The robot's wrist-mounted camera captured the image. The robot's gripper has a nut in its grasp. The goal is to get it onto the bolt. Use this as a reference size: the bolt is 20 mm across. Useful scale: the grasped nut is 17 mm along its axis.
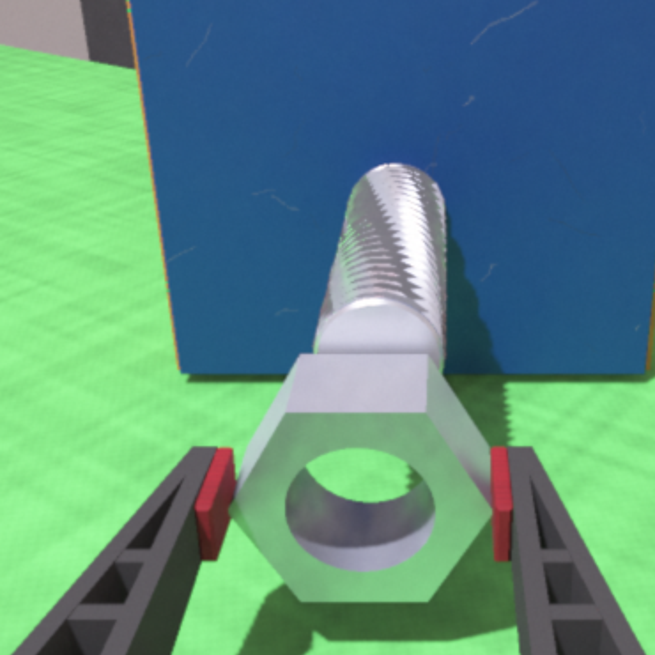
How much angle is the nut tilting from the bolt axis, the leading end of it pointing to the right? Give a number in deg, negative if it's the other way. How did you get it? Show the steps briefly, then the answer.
Leading end at [368, 445]
10 mm back along its center line: [363, 483]
If it were straight, that would be at [363, 483]
The difference has a component of 0.0 px to the left
At about 6.94 px/mm, that's 0.0 / 6.94 = 0.0 mm
Its tail end leans asin(0.0 / 10) = 0° that way
Answer: 0

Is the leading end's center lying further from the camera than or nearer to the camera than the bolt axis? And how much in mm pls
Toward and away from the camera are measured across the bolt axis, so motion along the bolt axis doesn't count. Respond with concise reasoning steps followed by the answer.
Leading end at [368, 445], bolt at [378, 360]
Gap along the axis ≈ 0.8 mm
Pushed straight on, it lands at [368, 442]
Its miss has a component of 83.4 px further from the camera
Scale that way ≈ 5.74 px/mm
Offset = 83.4 / 5.74 = 14.5 mm
Answer: further, 14.5 mm
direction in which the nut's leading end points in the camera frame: [0.00, -0.47, 0.88]
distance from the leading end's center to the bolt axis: 14.5 mm
